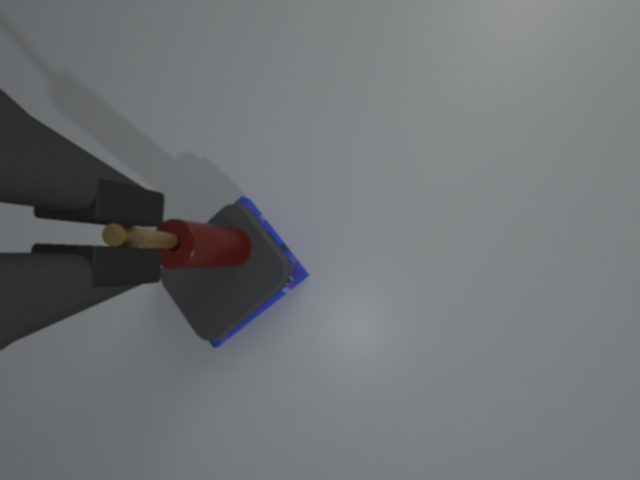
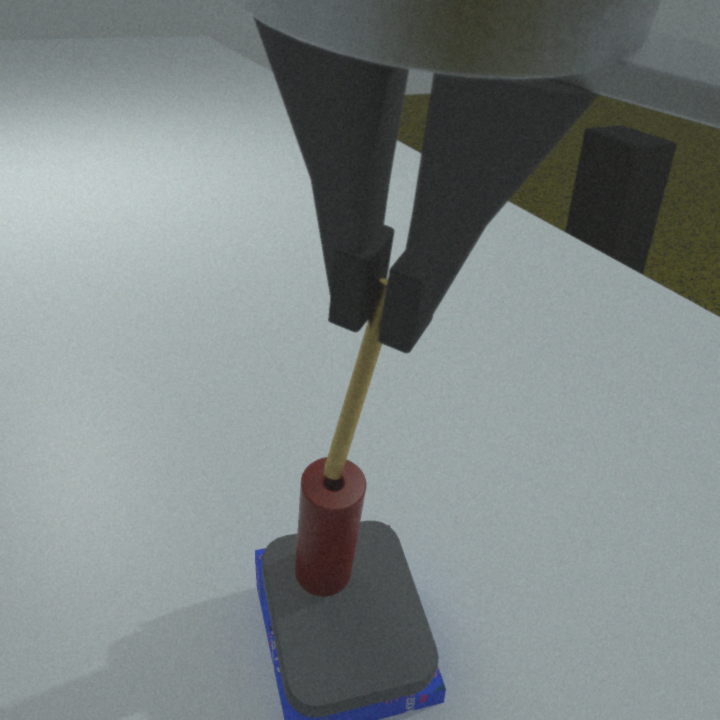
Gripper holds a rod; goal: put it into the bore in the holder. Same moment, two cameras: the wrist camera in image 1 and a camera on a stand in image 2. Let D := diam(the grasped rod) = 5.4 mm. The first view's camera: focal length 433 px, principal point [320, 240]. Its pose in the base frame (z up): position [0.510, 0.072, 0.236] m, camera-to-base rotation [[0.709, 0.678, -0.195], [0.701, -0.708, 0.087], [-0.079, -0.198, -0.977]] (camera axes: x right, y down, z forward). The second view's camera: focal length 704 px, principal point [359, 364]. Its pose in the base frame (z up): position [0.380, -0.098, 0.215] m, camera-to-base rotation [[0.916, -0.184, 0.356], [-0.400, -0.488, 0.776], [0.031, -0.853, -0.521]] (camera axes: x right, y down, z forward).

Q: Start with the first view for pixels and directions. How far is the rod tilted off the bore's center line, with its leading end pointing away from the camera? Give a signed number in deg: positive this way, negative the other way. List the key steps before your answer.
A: Leading end at [170, 240]
50 mm back along its center line: [126, 236]
If it were straight, that would be at [55, 232]
The difference has a component of 59.9 px toward the camera
At about 3.17 px/mm, that's 59.9 / 3.17 = 18.9 mm
Its tail end leans asin(18.9 / 50) = 22° that way, so its leading end points away from the camera
Answer: 22
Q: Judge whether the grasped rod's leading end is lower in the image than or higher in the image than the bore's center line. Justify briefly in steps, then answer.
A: Leading end at [170, 240], bore at [172, 243]
Gap along the axis ≈ 2.5 mm
Pushed straight in, it lands at [174, 240]
Its miss has a component of 3.0 px up in the image
Scale that way ≈ 2.65 px/mm
Offset = 3.0 / 2.65 = 1.1 mm
Answer: higher
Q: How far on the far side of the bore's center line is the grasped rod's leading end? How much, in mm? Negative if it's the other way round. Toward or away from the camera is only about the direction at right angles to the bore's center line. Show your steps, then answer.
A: The first view: leading end at [170, 240], bore at [172, 243]
The second view: leading end at [332, 473], bore at [333, 482]
Let g be the gap along the axis, d the offset away from the first view's camera, and s the offset downward in the first view
s ≈ -1.1 mm
In the first view it looks 0.8 mm out along the axis: 0.56 g + 0.83 d = 0.8
In the second view it looks 2.3 mm out along the axis: 0.58 g - 0.74 d - 0.33 s = 2.3
Solving: g = 2.5 mm, d = -0.7 mm
Answer: -0.7
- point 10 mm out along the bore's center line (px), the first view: [155, 242]
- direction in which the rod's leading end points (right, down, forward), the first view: [-0.12, 0.02, 0.99]
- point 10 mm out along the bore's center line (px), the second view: [336, 460]
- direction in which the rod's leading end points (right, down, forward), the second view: [-0.26, 0.88, 0.40]
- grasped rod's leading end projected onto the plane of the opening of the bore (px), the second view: [331, 478]
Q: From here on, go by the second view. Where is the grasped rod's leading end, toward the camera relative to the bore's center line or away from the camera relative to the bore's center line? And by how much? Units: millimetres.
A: away, 1.1 mm
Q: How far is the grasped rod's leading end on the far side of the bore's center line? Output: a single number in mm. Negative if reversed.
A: 1.1
